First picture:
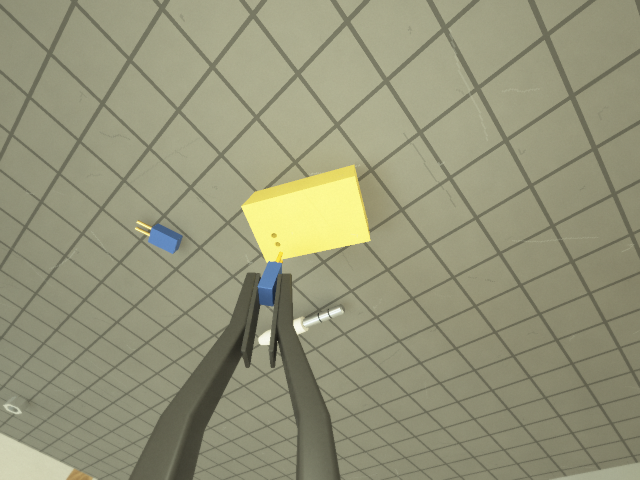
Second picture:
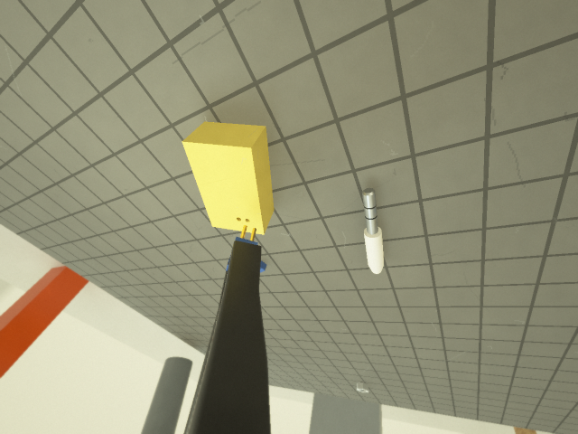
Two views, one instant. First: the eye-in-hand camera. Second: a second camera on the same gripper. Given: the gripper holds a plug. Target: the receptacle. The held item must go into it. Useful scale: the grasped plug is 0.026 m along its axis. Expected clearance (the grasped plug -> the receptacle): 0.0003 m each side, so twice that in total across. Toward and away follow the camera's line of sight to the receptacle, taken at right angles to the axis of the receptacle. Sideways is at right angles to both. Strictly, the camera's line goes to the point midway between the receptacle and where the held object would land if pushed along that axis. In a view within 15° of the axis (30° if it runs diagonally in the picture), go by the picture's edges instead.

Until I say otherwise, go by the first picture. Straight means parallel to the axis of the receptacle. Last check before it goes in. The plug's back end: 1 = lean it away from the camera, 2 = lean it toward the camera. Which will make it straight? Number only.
2
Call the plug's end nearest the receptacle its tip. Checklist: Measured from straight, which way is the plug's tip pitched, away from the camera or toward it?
The tip is pitched 8° toward the camera.
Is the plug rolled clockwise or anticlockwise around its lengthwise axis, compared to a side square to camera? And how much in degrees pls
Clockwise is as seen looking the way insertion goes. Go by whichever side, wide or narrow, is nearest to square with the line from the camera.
Anticlockwise, 17°
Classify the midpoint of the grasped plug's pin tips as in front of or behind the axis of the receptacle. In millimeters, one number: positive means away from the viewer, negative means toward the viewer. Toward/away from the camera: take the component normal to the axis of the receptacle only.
3.7
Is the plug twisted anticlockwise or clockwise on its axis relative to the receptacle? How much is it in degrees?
Clockwise, 22°
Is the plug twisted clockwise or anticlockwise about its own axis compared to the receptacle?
Clockwise
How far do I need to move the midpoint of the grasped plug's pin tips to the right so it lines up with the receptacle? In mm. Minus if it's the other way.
-5.8
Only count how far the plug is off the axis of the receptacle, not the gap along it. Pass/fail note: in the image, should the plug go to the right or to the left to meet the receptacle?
To the left
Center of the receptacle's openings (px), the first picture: (275, 240)
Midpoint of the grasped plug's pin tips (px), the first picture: (281, 257)
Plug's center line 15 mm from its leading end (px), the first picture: (272, 278)
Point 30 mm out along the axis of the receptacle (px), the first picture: (257, 275)
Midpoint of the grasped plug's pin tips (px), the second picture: (250, 227)
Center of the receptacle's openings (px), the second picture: (243, 220)
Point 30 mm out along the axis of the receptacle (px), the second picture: (220, 264)
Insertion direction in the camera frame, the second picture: [0.23, -0.68, 0.69]
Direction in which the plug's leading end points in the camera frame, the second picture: [0.10, -0.75, 0.65]
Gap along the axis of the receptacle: 6.2 mm
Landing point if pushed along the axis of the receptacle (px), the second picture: (253, 219)
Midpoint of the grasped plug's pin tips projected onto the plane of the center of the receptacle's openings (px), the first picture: (283, 250)
